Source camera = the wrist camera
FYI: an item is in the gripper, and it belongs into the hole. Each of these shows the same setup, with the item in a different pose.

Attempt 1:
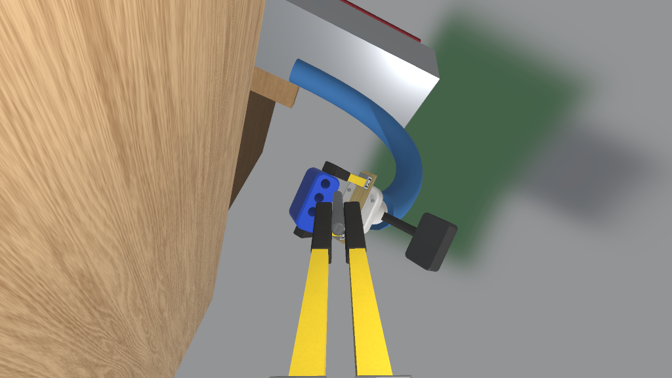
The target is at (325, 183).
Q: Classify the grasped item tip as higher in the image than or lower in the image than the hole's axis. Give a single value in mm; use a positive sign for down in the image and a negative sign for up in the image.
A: 3.3
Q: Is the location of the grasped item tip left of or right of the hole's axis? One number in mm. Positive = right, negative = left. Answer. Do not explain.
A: 0.4
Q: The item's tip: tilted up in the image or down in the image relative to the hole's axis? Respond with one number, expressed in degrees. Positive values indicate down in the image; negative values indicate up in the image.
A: -2
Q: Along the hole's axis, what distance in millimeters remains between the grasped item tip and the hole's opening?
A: 28.6 mm

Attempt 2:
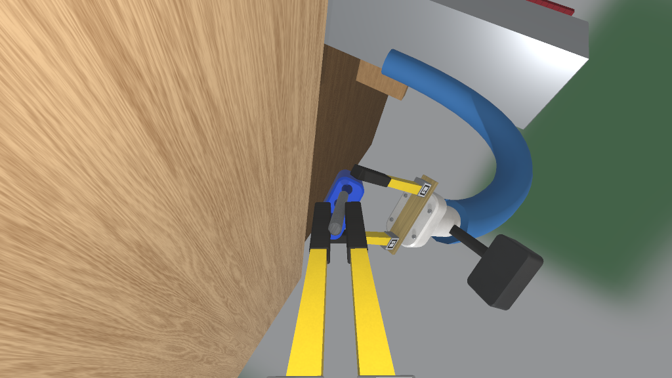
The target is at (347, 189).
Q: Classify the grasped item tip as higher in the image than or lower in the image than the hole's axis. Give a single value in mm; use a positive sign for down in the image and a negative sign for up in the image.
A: 3.1
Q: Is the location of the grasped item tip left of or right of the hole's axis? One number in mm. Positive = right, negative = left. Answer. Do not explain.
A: -2.5
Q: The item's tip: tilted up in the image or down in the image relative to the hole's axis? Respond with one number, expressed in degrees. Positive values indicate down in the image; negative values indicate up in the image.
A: 0
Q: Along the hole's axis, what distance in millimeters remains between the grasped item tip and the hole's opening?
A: Hard to tell from nearly end-on: roughly 0 to 13 mm. A look from the side would settle it.

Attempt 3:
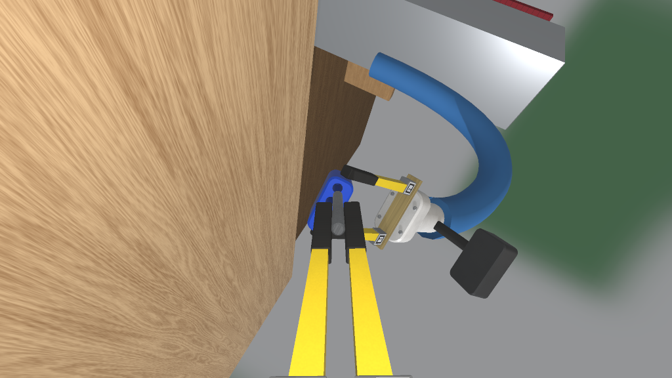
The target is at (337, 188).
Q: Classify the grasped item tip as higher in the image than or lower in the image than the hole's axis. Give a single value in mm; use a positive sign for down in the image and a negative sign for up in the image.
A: 0.0
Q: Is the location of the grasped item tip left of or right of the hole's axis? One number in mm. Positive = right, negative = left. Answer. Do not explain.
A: 0.0
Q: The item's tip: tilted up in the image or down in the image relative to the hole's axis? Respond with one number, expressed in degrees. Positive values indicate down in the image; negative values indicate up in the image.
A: 0
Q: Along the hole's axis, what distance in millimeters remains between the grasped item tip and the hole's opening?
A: Hard to tell from nearly end-on: roughly 6 to 31 mm. A look from the side would settle it.

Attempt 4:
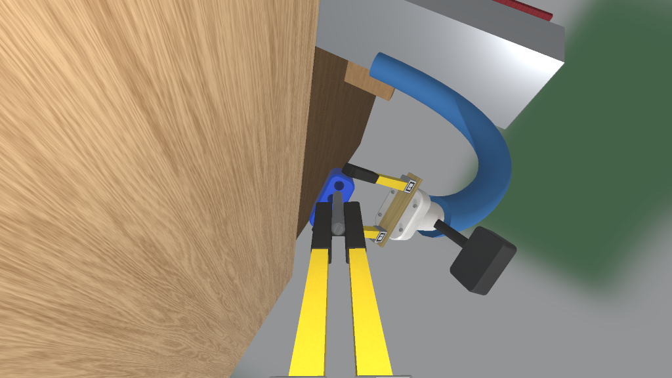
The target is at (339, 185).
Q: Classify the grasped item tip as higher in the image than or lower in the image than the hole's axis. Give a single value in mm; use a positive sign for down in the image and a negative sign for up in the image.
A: 1.1
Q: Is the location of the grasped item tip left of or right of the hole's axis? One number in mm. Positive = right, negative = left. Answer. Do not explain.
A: -1.3
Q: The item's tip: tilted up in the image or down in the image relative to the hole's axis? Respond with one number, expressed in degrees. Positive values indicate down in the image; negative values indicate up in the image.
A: 0
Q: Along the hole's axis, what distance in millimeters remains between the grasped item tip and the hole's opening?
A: Hard to tell from nearly end-on: roughly 10 to 35 mm. A look from the side would settle it.

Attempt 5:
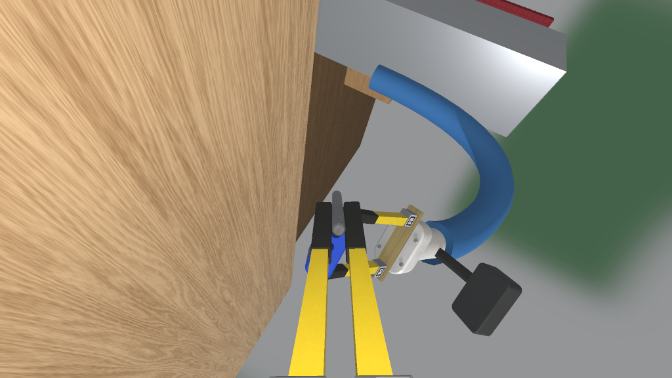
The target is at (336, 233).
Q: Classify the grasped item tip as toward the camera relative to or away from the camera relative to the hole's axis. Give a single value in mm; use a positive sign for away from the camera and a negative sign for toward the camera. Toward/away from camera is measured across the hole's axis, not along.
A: -33.6
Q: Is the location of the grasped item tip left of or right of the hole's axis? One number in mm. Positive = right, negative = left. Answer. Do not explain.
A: 0.5
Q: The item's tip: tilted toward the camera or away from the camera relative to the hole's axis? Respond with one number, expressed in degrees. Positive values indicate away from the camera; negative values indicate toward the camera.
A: 0
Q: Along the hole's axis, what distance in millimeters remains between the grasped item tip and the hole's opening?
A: 5.3 mm

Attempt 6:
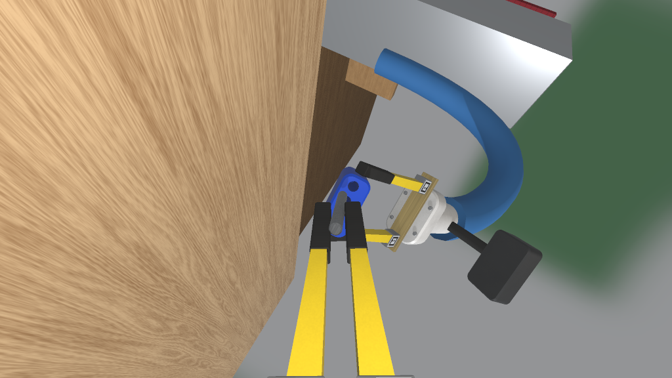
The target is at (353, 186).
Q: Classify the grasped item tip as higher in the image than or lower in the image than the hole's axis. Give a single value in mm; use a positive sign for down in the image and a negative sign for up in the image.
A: 5.8
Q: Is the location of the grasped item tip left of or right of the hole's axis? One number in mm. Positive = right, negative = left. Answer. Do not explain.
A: -8.4
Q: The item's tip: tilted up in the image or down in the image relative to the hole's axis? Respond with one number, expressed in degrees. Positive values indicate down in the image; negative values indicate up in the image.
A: 0
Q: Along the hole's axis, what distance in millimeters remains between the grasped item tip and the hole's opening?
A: Hard to tell from nearly end-on: roughly 0 to 12 mm. A look from the side would settle it.

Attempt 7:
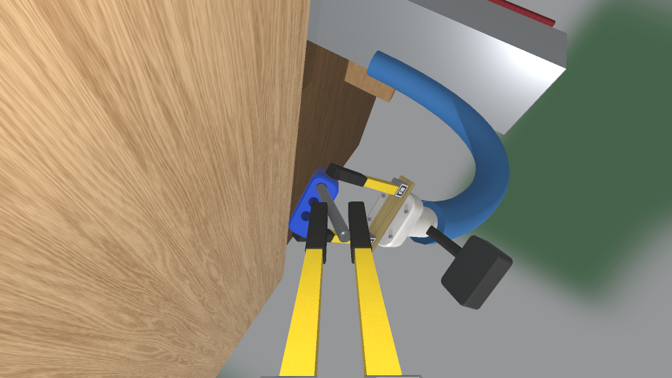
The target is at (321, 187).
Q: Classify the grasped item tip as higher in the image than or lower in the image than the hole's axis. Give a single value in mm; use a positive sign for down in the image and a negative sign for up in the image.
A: -1.9
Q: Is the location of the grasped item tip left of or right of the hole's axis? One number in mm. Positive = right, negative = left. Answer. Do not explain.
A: -0.1
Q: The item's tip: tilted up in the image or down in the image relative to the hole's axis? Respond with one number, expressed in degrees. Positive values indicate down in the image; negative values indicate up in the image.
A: -10
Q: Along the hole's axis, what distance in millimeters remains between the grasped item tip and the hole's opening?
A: Hard to tell from nearly end-on: roughly 0 to 14 mm. A look from the side would settle it.

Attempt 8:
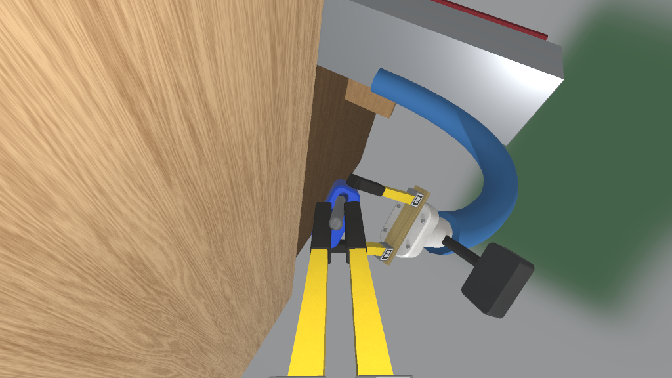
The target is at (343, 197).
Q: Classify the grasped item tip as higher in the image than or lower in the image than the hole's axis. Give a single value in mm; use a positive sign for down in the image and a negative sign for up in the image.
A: 0.1
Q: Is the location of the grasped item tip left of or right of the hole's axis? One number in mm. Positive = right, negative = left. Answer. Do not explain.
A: -2.2
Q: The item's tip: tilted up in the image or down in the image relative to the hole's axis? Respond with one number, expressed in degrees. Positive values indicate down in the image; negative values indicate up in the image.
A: 2
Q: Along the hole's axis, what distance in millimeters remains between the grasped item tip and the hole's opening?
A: Hard to tell from nearly end-on: roughly 0 to 16 mm. A look from the side would settle it.
